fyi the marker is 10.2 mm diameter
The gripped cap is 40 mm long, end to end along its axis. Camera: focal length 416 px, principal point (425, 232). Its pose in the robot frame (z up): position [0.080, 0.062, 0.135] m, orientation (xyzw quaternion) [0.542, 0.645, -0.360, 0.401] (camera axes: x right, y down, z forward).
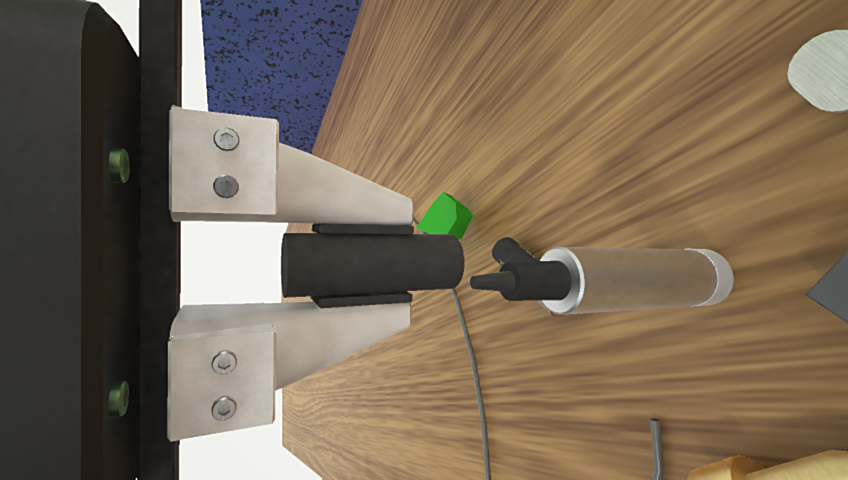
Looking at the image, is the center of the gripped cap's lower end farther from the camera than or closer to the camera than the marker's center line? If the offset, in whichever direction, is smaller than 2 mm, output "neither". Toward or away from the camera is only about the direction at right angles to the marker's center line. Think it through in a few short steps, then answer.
Leading end at (451, 261), marker at (473, 282)
Gap along the axis ≈ 0.3 mm
Pushed straight on, it lands at (452, 261)
Its miss has a component of 20.5 px farther from the camera
Scale that way ≈ 2.06 px/mm
Offset = 20.5 / 2.06 = 10.0 mm
Answer: farther

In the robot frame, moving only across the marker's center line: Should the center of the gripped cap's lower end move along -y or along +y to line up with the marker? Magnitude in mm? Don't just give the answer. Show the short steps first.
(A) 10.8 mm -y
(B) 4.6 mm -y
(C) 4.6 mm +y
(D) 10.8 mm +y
Move down in the image ≈ 5.1 mm, along [0.97, 0.24, 0.00]
Move farther from the camera ≈ -9.9 mm, along [0.24, -0.97, 0.00]
y: 5.1 × 0.24 + -9.9 × -0.97 = 10.8 mm
Answer: D

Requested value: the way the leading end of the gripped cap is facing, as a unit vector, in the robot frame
[-0.02, 0.00, -1.00]

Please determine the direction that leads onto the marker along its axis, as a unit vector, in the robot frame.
[0.00, 0.00, -1.00]

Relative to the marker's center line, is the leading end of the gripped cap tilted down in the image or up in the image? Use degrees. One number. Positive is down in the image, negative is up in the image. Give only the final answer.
-1

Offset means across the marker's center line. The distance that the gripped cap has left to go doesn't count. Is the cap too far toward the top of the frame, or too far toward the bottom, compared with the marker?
Too far toward the top

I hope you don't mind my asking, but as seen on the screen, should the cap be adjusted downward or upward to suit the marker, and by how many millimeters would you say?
Downward, 5.1 mm
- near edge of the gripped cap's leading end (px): (465, 260)
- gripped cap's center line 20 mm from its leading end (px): (375, 263)
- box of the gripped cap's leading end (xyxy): [439, 234, 465, 288]
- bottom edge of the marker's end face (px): (473, 289)
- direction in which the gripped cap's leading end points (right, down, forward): [0.91, 0.01, 0.42]
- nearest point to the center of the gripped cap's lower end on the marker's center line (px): (472, 282)
